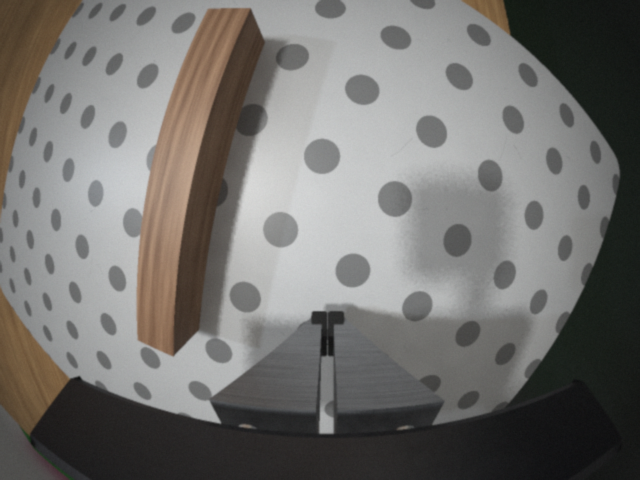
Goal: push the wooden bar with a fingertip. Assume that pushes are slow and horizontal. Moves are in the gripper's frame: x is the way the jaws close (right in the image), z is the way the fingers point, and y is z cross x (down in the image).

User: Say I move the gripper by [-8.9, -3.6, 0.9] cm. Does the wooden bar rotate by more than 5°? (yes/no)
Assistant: yes

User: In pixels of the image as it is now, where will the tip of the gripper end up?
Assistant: [140, 236]

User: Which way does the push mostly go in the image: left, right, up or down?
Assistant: left

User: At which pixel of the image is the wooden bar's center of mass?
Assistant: [187, 179]

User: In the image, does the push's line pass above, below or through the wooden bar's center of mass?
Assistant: Below it

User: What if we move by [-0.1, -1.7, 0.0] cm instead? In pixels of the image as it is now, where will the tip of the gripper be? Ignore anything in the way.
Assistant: [326, 287]
